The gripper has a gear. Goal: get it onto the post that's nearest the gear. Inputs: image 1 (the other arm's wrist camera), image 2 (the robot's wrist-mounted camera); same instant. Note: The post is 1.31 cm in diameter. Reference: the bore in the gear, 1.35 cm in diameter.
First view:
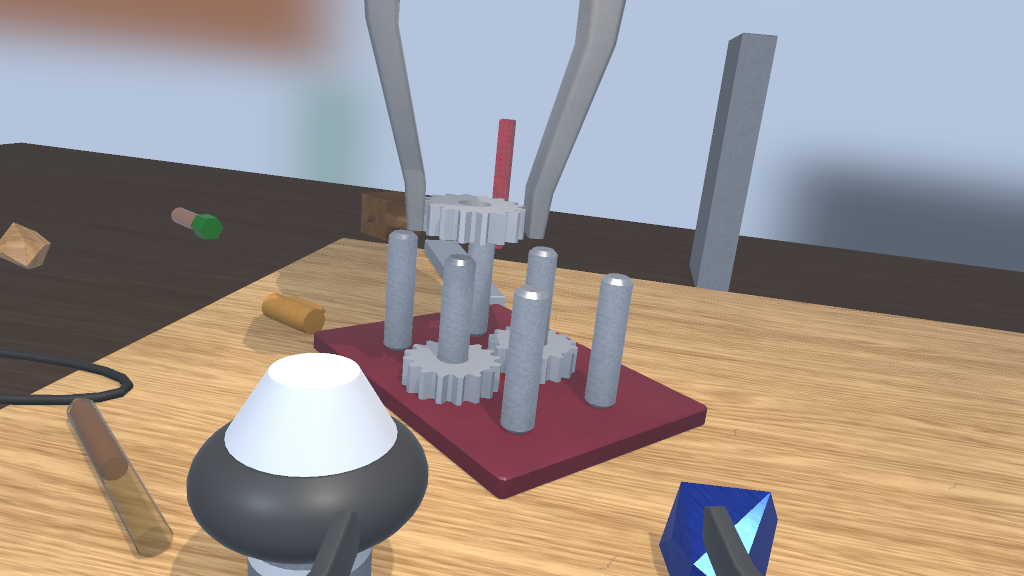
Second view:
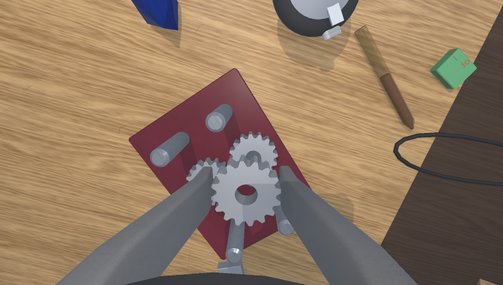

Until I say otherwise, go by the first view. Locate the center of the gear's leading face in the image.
(472, 232)

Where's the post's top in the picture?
(460, 257)

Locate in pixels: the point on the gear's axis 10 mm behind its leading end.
(474, 208)

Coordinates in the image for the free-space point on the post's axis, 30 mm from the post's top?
(466, 184)

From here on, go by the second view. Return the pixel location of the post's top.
(253, 179)

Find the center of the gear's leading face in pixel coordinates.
(246, 186)

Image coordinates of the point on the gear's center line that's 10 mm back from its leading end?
(246, 193)

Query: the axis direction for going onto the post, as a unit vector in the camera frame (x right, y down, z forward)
[0.01, -0.26, 0.97]

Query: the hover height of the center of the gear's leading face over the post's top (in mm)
11 mm

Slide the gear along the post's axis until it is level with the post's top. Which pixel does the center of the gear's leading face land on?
(247, 179)

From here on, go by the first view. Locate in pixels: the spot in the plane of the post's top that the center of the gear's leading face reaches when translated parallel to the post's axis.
(470, 257)

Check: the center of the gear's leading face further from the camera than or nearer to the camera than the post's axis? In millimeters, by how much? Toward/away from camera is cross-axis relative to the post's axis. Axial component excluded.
0 mm

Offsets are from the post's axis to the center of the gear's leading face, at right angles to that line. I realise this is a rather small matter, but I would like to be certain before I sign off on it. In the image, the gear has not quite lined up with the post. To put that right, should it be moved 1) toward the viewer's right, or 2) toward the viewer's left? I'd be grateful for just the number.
2

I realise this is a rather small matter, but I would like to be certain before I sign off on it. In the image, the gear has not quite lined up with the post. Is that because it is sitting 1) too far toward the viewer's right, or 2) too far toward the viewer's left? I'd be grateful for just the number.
1

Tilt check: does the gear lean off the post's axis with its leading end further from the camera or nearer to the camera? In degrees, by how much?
0°

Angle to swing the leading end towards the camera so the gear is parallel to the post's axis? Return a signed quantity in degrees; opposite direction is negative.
0

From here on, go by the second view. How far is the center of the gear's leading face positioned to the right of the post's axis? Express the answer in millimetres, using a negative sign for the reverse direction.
-4

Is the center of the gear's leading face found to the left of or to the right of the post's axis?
left

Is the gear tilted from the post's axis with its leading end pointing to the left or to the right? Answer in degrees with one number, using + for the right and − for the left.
0
